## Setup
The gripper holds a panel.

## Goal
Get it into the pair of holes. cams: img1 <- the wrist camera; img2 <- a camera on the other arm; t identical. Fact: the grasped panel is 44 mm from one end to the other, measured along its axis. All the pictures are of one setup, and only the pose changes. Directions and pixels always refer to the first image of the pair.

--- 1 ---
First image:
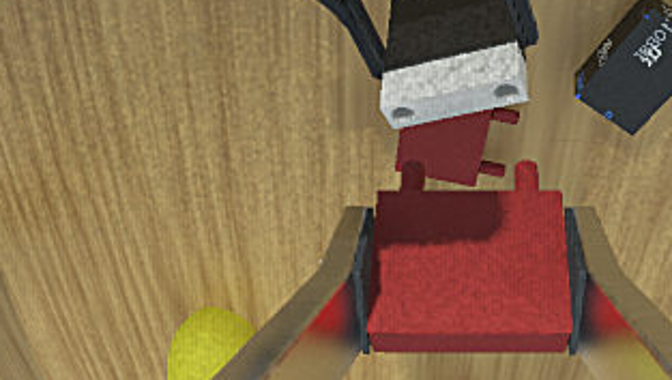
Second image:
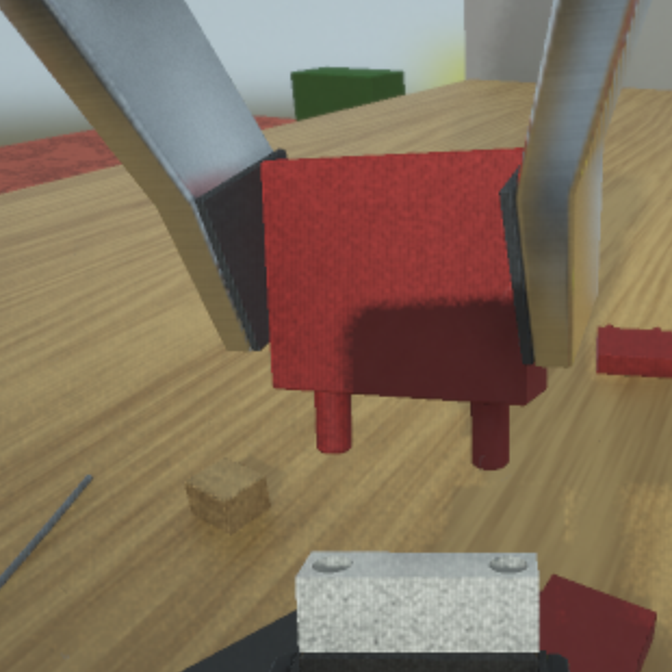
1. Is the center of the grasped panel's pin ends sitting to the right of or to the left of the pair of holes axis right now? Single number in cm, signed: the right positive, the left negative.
0.38
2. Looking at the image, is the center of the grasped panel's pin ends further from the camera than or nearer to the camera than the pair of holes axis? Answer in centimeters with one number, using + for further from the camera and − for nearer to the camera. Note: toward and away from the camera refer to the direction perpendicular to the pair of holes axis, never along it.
0.49
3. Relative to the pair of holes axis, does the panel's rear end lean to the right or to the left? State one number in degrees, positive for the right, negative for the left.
0
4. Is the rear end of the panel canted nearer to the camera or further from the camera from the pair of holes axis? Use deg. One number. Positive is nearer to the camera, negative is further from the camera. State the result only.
0
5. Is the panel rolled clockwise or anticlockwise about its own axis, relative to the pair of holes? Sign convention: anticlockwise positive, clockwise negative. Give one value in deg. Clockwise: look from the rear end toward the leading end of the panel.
-18

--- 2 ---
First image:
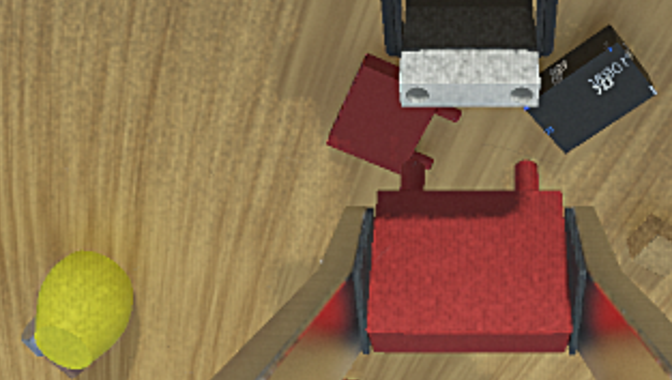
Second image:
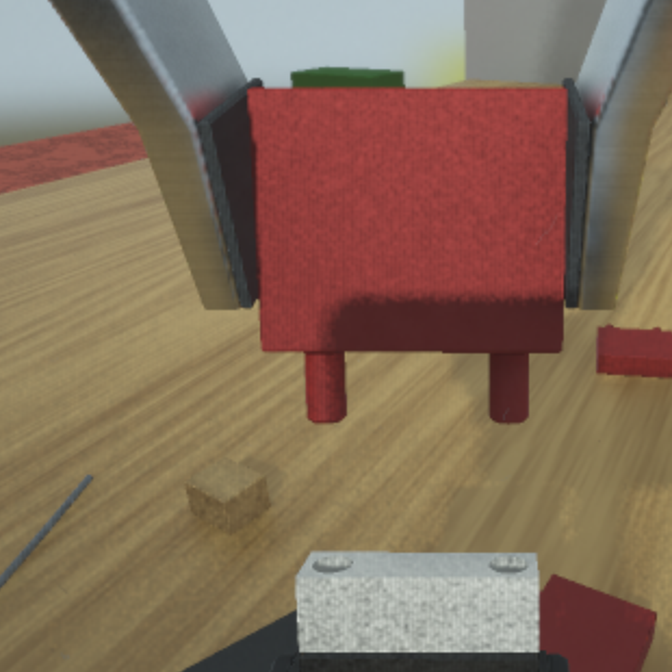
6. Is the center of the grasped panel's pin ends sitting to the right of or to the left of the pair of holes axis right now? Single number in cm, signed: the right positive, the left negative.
0.00
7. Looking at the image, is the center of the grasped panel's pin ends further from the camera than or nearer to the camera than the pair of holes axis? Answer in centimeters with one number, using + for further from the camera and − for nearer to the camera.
0.00
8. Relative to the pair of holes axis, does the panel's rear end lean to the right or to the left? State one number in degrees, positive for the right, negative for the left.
0
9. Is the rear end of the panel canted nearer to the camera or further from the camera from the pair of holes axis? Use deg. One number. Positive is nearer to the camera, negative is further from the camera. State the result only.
0
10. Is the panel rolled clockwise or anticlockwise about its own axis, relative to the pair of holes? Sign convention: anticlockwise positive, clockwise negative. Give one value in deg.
0
